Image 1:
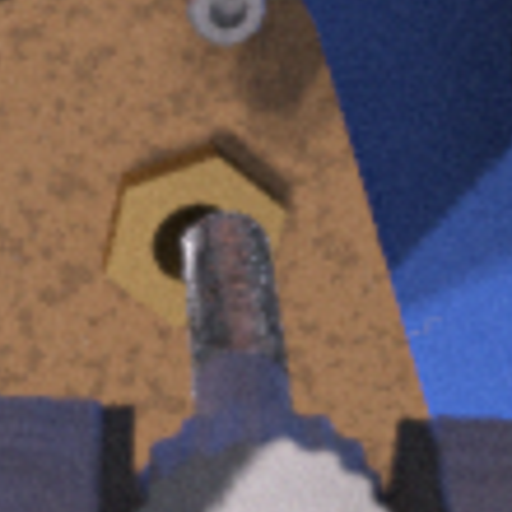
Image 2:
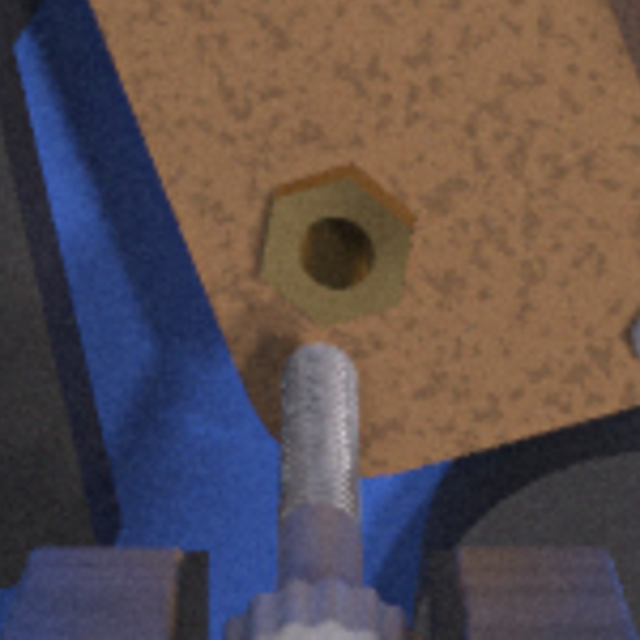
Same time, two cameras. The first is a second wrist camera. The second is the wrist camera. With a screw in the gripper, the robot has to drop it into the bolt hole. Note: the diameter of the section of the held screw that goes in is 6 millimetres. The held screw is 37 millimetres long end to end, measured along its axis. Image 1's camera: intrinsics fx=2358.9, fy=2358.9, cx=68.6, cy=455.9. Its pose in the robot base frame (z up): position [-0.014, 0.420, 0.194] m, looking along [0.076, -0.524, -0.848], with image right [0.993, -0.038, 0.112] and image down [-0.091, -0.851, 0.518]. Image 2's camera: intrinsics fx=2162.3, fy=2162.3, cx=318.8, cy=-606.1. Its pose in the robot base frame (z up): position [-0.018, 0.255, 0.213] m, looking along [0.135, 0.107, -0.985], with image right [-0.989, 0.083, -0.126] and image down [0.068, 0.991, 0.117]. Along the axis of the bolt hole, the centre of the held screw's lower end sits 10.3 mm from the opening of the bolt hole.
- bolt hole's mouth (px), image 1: (196, 244)
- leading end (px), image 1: (227, 249)
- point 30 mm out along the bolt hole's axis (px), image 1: (274, 463)
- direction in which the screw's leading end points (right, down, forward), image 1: [0.01, -0.51, 0.86]
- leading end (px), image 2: (319, 376)
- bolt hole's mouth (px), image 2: (336, 253)
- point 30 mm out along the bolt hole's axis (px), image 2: (284, 474)
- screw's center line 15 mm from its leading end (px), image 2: (319, 497)
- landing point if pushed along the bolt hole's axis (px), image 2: (335, 306)
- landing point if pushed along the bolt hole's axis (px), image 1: (202, 184)
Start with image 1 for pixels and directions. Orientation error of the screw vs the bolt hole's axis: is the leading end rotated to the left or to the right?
right
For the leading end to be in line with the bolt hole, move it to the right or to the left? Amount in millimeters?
1.9 mm left
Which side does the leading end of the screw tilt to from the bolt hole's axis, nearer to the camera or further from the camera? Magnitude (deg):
3 deg further
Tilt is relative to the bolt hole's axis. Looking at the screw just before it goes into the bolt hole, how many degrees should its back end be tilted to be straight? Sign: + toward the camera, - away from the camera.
-3°
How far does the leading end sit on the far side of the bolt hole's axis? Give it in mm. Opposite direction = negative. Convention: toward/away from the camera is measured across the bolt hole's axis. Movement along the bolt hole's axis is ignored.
-4.3
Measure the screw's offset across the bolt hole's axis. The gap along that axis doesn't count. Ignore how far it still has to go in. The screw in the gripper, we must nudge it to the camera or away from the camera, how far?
Away from the camera, 4.3 mm.
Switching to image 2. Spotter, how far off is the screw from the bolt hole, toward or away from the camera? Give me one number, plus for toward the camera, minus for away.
-4.6 mm
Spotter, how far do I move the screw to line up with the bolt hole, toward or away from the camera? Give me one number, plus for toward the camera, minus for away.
+4.6 mm
